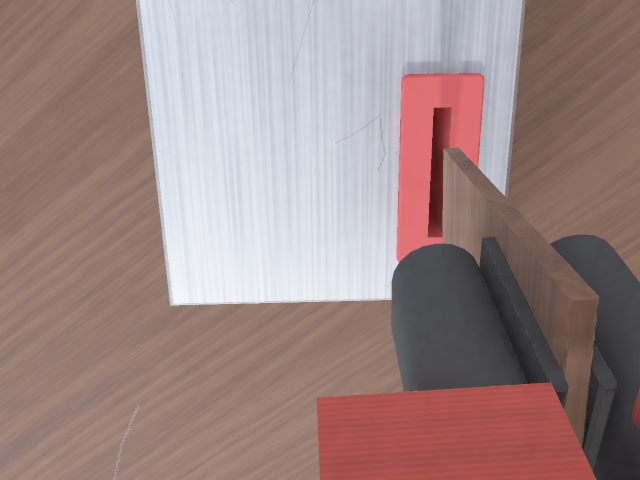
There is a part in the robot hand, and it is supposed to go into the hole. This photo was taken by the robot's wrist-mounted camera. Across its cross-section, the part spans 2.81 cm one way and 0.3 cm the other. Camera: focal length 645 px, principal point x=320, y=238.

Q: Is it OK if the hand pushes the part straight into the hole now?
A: Not yet. Twist the part 2° clockwise, as seen from its back end. Shift the part 5.0 mm toward the top of the picture. Then slide it straight in.
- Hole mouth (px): x=439, y=174
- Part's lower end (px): x=449, y=217
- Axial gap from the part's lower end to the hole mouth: 13.4 mm
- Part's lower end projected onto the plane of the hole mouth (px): x=437, y=196
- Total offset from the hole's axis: 5.0 mm
